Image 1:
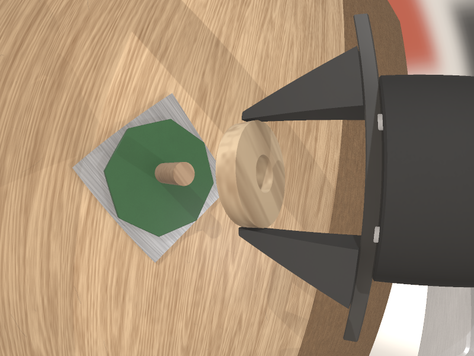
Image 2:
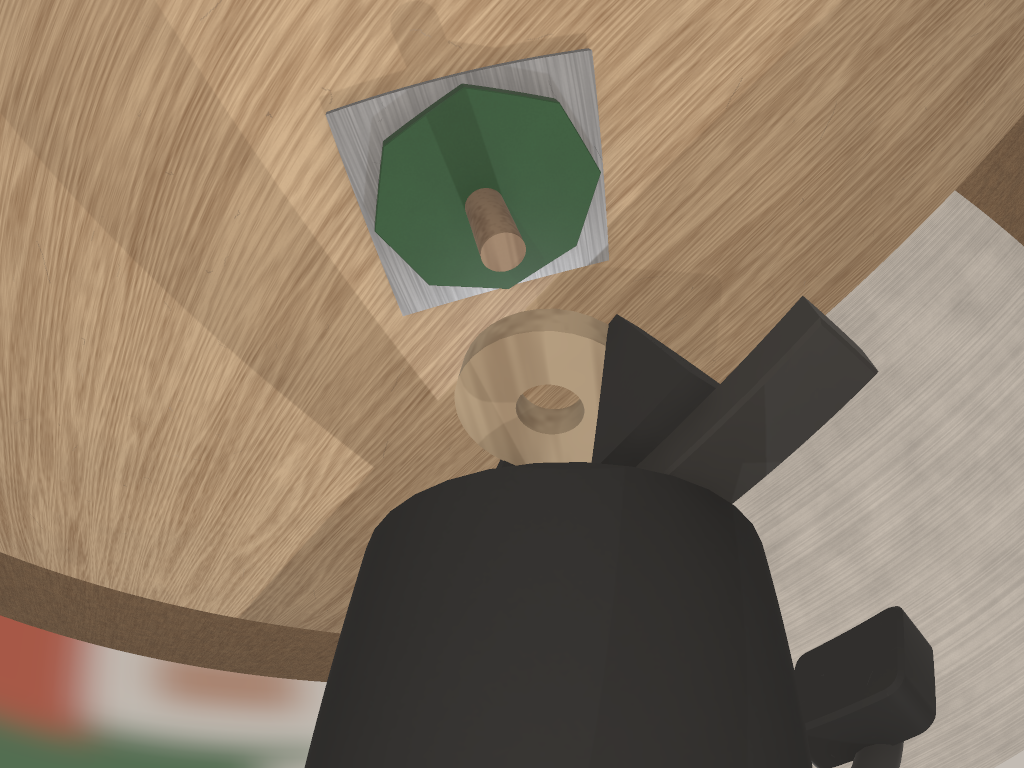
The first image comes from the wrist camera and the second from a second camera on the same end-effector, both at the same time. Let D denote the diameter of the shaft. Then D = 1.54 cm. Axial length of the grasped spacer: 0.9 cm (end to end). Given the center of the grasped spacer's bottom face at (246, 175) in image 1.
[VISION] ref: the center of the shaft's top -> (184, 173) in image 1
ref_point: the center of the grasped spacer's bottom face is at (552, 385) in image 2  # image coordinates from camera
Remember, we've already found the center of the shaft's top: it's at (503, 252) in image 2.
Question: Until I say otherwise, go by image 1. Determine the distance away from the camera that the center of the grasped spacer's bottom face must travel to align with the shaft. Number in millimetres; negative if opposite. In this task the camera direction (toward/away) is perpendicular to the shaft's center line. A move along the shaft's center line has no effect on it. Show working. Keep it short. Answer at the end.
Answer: Image 1: leading end at (246, 175), shaft at (184, 173)
Image 2: leading end at (552, 385), shaft at (503, 252)
Let g be the gap along the axis, d the offset away from image 1's camera, and s the offset downward in image 1
s ≈ -0.6 mm
In image 1 it looks 27.0 mm out along the axis: 0.43 g + 0.9 d = 27.0
In image 2 it looks 34.4 mm out along the axis: 0.56 g - 0.62 d - 0.55 s = 34.4
Solving: g = 61.5 mm, d = 0.6 mm
So: -0.6
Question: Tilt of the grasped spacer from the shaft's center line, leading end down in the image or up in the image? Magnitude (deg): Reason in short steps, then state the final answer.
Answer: Leading end at (246, 175)
10 mm back along its center line: (267, 173)
If it were straight, that would be at (262, 175)
The difference has a component of 2.2 px up in the image
At about 2.43 px/mm, that's 2.2 / 2.43 = 0.9 mm
Its tail end leans asin(0.9 / 10) = 5° that way, so its leading end points down in the image
So: down, 5°
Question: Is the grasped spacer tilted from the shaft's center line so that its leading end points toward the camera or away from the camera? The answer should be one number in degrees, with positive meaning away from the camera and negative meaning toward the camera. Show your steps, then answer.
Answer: If it were straight, the grasped spacer would be seen about 40° from end-on
It's seen about 60° from end-on
Its tail end leans 60 - 40 = 20° away from the camera, so its leading end points toward the camera
So: -20
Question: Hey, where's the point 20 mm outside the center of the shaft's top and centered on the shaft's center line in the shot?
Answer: (199, 174)
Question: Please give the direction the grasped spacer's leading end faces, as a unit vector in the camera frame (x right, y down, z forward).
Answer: [-0.84, 0.05, 0.54]
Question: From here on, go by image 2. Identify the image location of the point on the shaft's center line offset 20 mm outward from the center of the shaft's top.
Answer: (517, 286)
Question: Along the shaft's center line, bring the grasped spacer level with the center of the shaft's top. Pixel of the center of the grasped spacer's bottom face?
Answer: (501, 253)
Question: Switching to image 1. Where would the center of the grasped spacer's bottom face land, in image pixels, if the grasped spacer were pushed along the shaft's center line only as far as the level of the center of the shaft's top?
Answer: (184, 172)
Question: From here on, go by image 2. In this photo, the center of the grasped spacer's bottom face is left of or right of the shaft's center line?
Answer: left
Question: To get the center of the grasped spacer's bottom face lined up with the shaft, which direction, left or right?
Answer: right
